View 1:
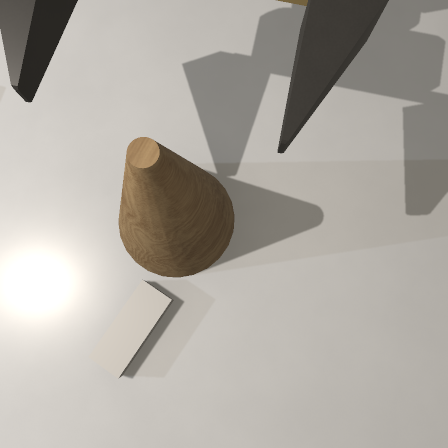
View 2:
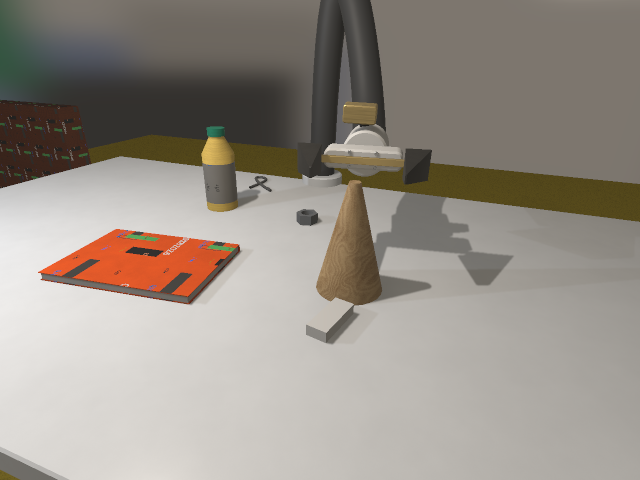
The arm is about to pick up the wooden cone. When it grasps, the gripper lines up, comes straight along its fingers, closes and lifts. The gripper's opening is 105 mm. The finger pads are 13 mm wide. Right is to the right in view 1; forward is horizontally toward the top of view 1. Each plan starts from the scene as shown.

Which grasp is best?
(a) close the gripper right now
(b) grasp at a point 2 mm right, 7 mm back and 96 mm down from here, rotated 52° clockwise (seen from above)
(b)

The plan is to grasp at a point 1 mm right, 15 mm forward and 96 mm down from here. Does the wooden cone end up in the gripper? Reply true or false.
false
